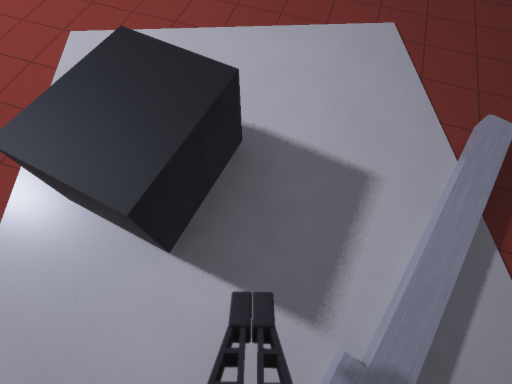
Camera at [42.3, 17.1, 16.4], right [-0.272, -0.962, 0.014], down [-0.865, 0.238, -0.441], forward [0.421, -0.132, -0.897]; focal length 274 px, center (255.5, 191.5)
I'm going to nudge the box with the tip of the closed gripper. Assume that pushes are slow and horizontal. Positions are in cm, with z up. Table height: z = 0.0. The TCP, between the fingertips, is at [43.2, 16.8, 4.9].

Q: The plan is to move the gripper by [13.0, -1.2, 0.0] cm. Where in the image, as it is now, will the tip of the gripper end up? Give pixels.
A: [213, 69]

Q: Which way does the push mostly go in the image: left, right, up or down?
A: up

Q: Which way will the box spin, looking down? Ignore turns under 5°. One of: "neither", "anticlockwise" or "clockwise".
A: anticlockwise
